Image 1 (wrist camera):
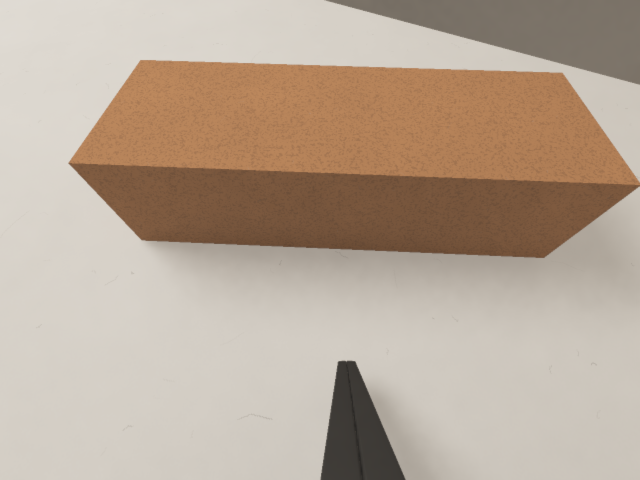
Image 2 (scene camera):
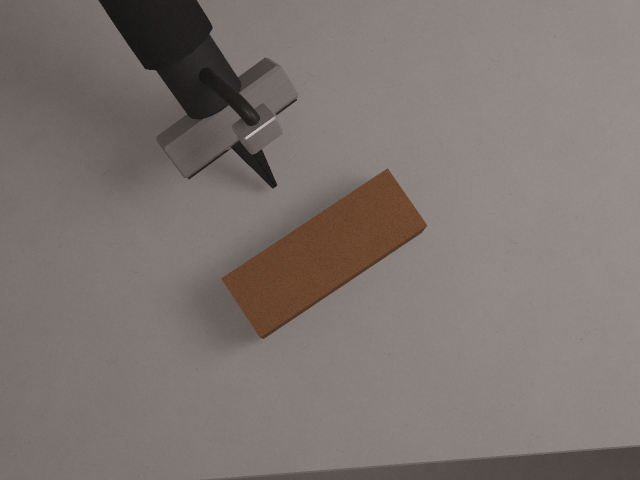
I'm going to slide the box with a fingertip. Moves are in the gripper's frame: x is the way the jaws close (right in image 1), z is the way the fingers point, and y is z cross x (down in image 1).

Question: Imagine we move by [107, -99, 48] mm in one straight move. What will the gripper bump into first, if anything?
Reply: The box

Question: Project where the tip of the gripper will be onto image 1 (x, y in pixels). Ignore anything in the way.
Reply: [605, 79]

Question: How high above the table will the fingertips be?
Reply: 57 mm

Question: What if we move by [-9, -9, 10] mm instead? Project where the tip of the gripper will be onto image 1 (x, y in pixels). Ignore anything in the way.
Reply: [321, 328]
